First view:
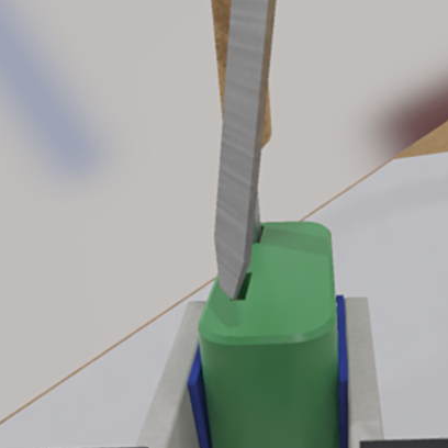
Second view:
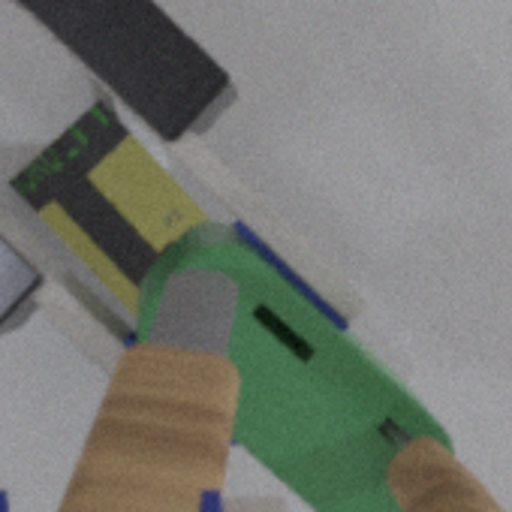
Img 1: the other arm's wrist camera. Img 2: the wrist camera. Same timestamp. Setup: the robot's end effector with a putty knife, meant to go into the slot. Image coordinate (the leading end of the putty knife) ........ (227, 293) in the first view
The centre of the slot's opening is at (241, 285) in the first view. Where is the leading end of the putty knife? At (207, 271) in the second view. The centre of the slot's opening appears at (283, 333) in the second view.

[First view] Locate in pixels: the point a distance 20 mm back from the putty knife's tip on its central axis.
(237, 177)

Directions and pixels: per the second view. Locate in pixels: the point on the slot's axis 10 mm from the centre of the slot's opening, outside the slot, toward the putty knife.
(289, 343)

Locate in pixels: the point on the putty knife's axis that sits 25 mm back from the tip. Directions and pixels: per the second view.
(195, 315)

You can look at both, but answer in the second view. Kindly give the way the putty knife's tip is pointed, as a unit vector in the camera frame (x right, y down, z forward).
[0.04, -0.27, 0.96]

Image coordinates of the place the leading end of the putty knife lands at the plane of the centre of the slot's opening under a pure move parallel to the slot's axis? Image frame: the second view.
(205, 265)

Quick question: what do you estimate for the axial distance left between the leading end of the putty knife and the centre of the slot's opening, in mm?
7.1

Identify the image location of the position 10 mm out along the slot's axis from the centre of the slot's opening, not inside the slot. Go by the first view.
(237, 239)

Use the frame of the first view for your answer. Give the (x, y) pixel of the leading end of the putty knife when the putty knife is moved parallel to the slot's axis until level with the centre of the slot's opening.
(231, 330)

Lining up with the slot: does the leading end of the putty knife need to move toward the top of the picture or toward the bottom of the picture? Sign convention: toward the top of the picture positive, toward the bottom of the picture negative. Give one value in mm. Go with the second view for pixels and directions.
-11.2

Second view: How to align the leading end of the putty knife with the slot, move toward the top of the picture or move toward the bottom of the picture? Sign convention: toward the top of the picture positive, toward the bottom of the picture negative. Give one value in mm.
-11.2

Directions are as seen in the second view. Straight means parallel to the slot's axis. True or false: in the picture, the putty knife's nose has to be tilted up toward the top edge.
False

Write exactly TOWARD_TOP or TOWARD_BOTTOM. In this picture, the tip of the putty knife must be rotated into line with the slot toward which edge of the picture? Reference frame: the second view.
TOWARD_BOTTOM

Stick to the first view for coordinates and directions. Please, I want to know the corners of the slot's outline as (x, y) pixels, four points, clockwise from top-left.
(238, 272), (252, 272), (245, 300), (229, 300)

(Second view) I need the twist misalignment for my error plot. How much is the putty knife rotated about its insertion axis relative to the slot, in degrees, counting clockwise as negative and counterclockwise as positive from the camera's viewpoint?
35°

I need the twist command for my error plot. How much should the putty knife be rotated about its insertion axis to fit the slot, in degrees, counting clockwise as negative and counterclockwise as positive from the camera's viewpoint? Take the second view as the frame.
-35°
